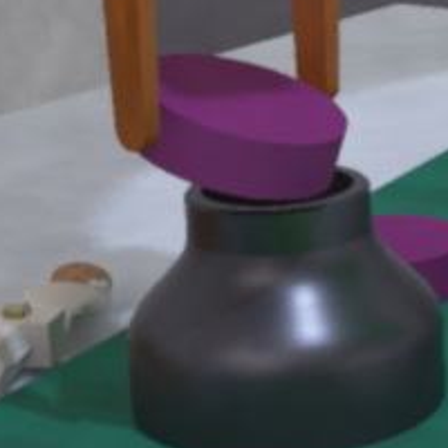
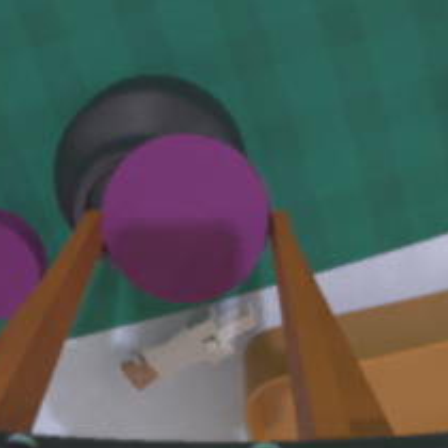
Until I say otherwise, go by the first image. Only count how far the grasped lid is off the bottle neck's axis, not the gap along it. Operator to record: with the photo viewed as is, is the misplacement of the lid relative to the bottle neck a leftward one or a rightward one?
Leftward
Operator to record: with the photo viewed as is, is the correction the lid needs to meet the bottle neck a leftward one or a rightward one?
Rightward
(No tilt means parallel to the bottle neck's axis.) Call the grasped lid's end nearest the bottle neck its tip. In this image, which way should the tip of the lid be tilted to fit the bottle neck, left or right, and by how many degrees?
Right, 18 degrees
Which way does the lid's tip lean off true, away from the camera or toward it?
Away
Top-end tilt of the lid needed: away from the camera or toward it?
The top end needs tilting 8° away from the camera.
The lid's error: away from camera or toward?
Toward the camera.
